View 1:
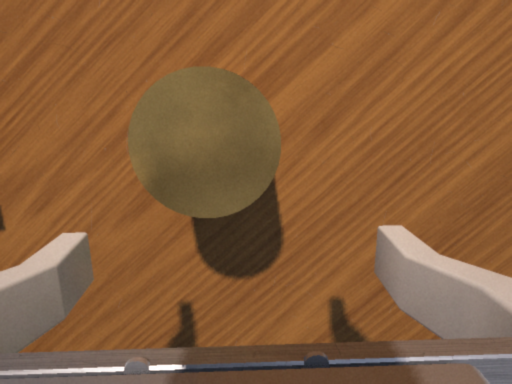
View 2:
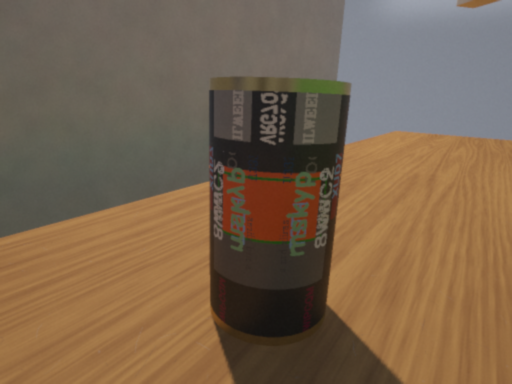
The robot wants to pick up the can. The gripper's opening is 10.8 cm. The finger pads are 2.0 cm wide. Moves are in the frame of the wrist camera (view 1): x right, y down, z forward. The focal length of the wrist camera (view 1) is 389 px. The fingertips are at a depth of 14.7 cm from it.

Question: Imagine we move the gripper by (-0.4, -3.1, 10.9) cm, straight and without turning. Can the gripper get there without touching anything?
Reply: No.

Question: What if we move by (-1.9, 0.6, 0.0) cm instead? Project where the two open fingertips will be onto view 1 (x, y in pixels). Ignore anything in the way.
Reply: (39, 272) and (325, 265)

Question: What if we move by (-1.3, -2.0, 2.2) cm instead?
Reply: (81, 202) and (329, 197)

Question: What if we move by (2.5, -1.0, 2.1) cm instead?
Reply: (169, 225) and (417, 219)

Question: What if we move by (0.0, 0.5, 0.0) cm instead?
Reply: (90, 269) and (375, 262)

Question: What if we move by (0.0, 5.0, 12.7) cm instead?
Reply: (167, 297) and (320, 293)

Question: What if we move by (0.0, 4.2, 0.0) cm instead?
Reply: (90, 370) and (375, 361)
